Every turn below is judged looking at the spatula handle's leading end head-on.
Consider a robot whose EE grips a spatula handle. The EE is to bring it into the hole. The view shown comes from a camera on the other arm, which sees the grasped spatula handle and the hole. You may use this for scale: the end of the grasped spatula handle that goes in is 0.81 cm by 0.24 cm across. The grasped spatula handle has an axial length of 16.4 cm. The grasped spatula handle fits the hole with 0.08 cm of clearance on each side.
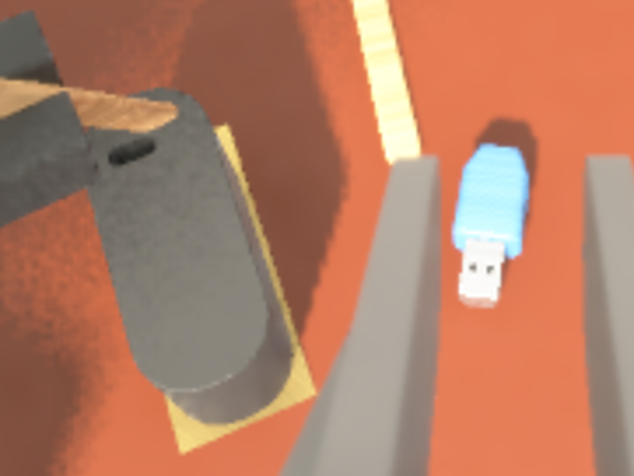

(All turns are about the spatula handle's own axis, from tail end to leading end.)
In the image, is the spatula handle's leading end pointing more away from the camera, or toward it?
away
